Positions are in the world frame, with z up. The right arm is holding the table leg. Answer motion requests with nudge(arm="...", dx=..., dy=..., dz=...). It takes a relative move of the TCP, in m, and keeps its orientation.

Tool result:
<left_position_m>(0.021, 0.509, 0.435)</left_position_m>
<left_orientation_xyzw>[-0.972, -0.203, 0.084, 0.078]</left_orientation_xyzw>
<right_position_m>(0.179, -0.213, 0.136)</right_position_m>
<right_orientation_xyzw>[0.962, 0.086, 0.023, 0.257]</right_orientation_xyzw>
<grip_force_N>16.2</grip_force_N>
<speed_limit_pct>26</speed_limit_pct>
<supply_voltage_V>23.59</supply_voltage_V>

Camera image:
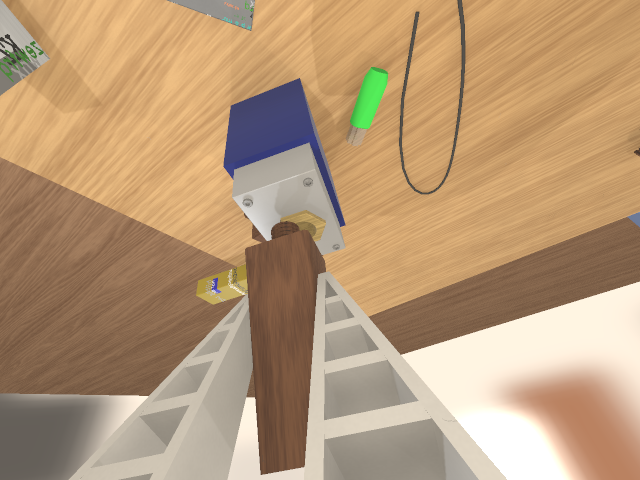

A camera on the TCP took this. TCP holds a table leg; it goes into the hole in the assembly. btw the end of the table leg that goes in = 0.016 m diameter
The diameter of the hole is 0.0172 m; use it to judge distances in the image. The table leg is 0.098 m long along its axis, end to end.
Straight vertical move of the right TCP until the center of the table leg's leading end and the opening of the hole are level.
nudge(arm="right", dx=0.000, dy=0.000, dz=-0.003)
